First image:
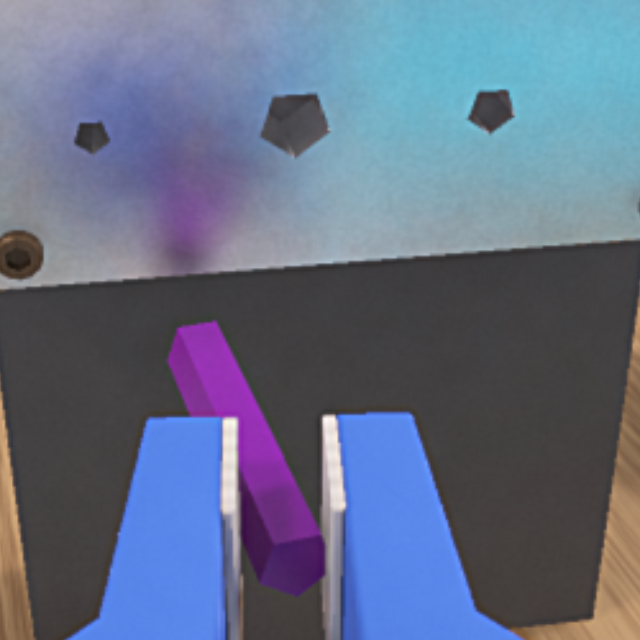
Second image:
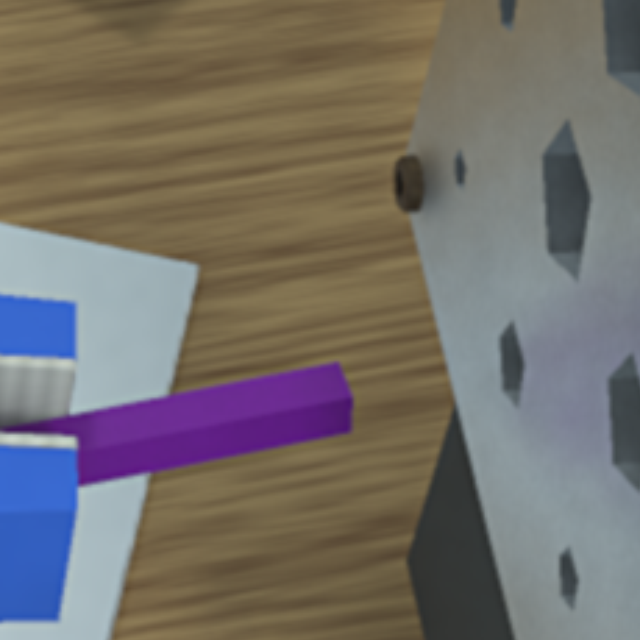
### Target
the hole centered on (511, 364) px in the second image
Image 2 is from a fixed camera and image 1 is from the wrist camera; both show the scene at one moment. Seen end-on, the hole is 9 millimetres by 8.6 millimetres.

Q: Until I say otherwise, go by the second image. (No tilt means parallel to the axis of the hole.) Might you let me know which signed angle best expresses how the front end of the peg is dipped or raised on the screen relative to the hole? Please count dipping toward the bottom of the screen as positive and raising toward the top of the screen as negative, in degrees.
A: -7°
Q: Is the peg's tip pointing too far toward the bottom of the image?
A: No
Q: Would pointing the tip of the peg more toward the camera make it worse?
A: No
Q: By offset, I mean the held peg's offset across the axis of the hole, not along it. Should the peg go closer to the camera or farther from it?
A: Closer
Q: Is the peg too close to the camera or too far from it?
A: Too far
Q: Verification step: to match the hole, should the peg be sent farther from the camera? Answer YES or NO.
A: NO
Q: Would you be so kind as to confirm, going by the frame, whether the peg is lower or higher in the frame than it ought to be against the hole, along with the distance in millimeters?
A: Lower, 2 mm
